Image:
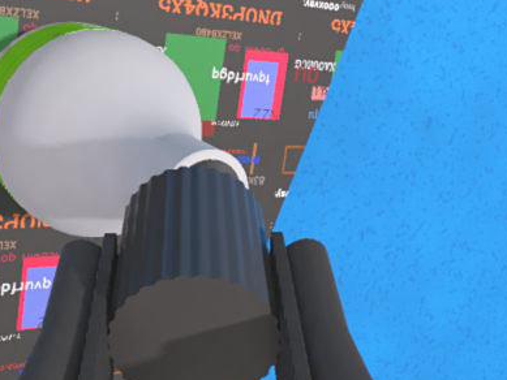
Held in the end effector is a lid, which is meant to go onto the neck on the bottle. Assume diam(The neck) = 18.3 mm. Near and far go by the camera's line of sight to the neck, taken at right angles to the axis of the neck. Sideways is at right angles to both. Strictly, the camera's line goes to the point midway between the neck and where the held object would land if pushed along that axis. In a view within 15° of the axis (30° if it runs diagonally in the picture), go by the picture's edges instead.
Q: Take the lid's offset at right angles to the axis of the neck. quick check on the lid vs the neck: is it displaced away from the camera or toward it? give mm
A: toward the camera, 5 mm

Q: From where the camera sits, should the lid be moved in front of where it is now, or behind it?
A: behind

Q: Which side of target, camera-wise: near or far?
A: Near.

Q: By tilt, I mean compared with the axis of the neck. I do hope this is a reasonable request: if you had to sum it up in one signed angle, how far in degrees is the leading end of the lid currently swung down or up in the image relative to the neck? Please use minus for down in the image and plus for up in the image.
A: +29°

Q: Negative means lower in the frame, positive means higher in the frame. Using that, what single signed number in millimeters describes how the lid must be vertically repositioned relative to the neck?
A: +5 mm

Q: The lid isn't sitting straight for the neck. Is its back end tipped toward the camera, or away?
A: Toward

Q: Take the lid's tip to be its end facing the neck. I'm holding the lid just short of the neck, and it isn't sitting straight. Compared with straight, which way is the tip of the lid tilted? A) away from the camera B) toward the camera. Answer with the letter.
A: A
